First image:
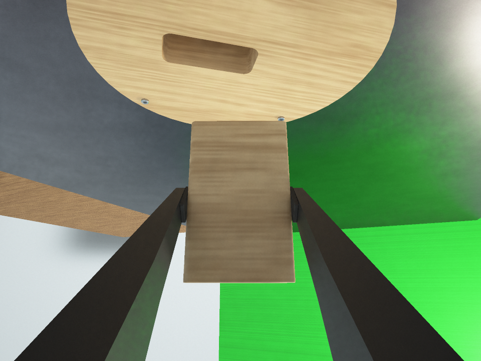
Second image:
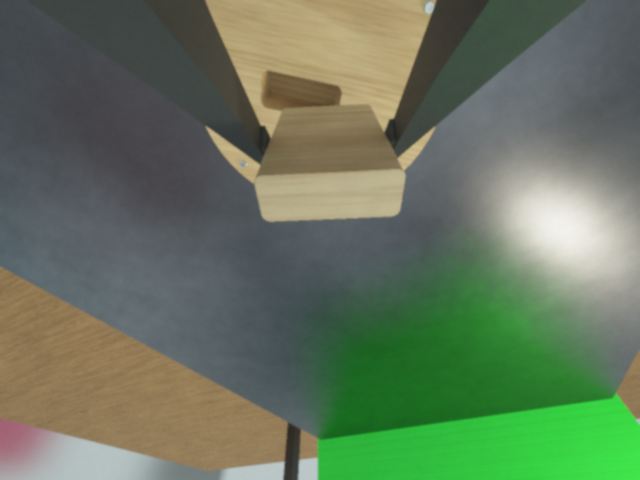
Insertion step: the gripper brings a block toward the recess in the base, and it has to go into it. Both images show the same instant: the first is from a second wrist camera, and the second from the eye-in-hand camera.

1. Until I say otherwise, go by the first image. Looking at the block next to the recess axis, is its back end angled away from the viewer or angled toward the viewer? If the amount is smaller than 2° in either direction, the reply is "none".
none
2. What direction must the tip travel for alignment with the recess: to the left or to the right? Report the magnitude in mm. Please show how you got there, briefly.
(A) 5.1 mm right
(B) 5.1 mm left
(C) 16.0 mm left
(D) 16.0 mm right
Tip at (239, 129), recess at (209, 55)
Gap along the axis ≈ 42.9 mm
Pushed straight in, it lands at (239, 60)
Its miss has a component of 29.2 px to the right
Scale that way ≈ 1.82 px/mm
Offset = 29.2 / 1.82 = 16.0 mm
Answer: C
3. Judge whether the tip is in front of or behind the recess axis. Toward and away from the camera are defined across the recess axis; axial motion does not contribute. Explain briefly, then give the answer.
The first image: tip at (239, 129), recess at (209, 55)
The second image: tip at (326, 123), recess at (300, 97)
Let g be the gap along the axis, d the offset away from the first image's camera, and s the offset to the right in the first image
s ≈ 16.1 mm
In the first image it looks 33.7 mm out along the axis: 0.76 g + 0.65 d - 0.04 s = 33.7
In the second image it looks 8.0 mm out along the axis: 0.23 g + 0.93 d - 0.29 s = 8.0
Solving: g = 42.5 mm, d = 3.1 mm
Answer: behind
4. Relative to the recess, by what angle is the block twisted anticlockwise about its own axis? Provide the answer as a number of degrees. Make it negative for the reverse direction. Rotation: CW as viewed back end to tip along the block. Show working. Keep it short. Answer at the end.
Across its tip, its midline runs from (193, 129) to (284, 129)
Matched to the recess, that would run from (193, 124) to (281, 134)
So it's rolled about 14° anticlockwise
Answer: 14
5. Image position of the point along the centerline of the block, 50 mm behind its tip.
(239, 226)
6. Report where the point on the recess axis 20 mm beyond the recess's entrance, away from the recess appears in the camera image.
(208, 86)
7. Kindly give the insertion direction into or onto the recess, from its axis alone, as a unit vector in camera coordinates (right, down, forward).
[0.00, -0.95, 0.32]
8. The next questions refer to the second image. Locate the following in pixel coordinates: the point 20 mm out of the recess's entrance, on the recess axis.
(298, 105)
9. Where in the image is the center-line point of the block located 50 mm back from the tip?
(328, 164)
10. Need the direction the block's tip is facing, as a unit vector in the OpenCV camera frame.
[0.00, -0.66, 0.75]
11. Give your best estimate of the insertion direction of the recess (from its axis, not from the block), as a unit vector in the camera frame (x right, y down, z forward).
[0.00, -0.66, 0.75]
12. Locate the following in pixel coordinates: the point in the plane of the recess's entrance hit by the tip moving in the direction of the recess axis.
(325, 102)
